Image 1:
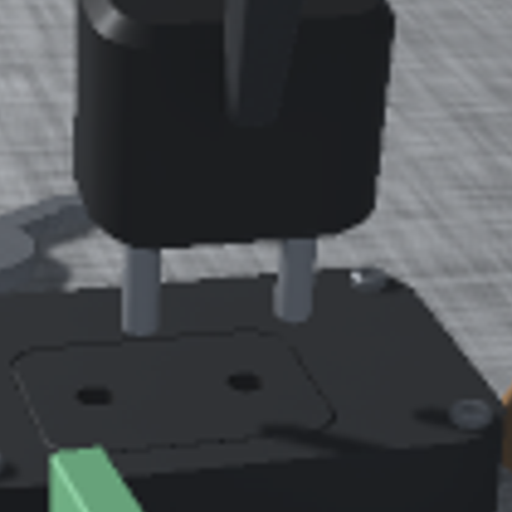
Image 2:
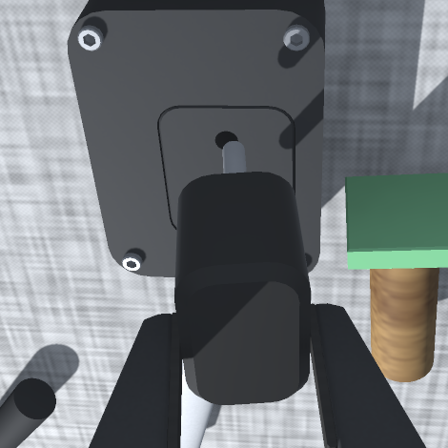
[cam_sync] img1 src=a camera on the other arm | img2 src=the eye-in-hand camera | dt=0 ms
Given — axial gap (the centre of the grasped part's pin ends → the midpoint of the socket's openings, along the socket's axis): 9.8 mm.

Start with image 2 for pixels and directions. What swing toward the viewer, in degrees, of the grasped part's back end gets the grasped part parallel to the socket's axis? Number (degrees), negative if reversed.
-1
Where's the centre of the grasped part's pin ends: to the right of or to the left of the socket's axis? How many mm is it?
1.8 mm right
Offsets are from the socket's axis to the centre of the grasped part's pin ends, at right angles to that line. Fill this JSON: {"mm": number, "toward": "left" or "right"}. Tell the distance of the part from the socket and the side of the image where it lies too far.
{"mm": 1.8, "toward": "right"}
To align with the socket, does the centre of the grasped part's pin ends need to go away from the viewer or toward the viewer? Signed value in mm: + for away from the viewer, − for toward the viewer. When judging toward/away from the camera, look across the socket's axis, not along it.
5.2
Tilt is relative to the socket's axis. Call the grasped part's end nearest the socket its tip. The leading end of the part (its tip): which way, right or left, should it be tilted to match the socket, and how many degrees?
Right, 8°
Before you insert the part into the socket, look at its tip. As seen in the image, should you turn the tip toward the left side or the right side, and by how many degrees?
The right side, 8 degrees
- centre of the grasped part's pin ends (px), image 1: [216, 322]
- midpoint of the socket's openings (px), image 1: [171, 389]
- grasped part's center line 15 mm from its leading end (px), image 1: [223, 211]
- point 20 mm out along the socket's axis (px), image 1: [172, 236]
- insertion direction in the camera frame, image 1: [-0.06, 0.81, 0.58]
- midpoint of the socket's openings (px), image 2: [229, 176]
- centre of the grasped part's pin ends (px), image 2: [235, 186]
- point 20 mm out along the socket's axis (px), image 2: [218, 236]
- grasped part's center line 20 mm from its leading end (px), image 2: [239, 252]
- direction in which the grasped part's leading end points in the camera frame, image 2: [-0.04, -0.61, 0.79]
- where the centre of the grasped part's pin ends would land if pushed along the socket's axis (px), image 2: [240, 158]
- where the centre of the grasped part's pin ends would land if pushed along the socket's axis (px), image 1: [215, 395]
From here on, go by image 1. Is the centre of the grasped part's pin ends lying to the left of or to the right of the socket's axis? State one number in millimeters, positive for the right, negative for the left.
5.4
